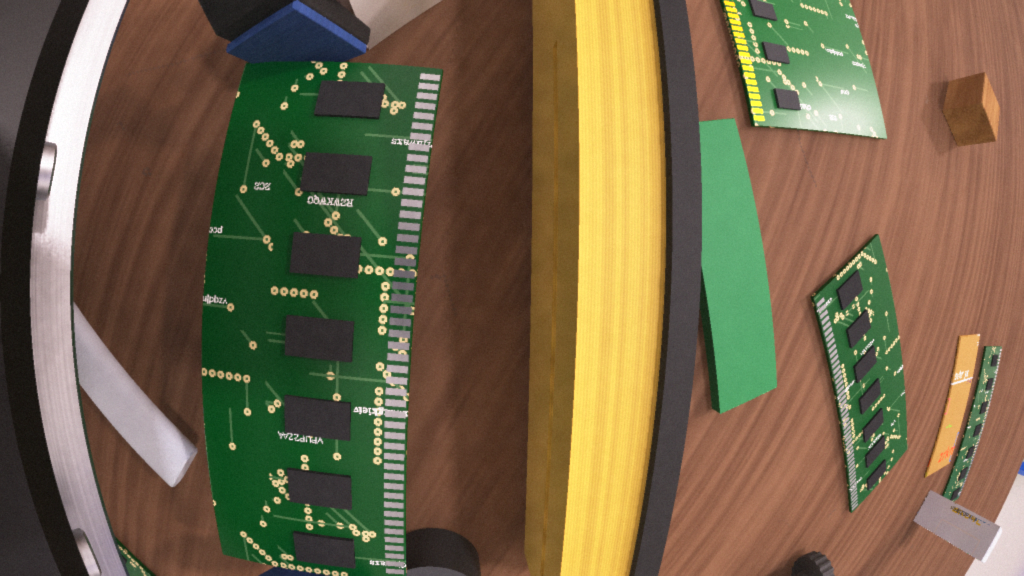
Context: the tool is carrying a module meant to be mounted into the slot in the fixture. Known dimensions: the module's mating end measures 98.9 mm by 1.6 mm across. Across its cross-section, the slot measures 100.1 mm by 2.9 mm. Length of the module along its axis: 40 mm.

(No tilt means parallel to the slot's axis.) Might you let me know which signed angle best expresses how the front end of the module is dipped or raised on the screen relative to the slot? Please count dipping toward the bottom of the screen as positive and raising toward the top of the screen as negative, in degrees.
+5°
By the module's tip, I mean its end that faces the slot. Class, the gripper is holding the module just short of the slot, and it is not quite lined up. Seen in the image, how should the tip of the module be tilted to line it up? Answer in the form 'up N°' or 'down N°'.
up 5°
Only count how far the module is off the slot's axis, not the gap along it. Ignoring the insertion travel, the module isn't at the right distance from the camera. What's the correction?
Bring it closer to the camera.
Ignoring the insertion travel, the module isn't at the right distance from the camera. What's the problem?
It's too far from the camera.
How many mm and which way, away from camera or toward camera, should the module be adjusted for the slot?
6.0 mm toward the camera.
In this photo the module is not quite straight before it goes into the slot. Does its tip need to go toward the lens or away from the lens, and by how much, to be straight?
Toward the lens, 4°
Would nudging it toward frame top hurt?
Yes
